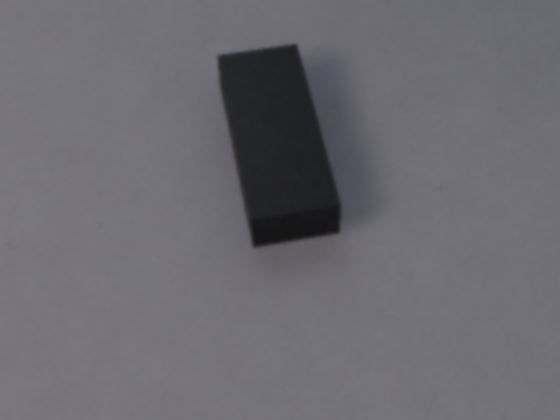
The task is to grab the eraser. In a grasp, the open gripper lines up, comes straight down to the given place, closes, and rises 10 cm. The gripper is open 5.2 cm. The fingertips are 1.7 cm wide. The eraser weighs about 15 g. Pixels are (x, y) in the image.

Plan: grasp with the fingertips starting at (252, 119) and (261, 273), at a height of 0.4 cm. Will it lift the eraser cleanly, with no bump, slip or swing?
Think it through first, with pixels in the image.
Way in: a finger hits the eraser at (279, 92).
Answer: No
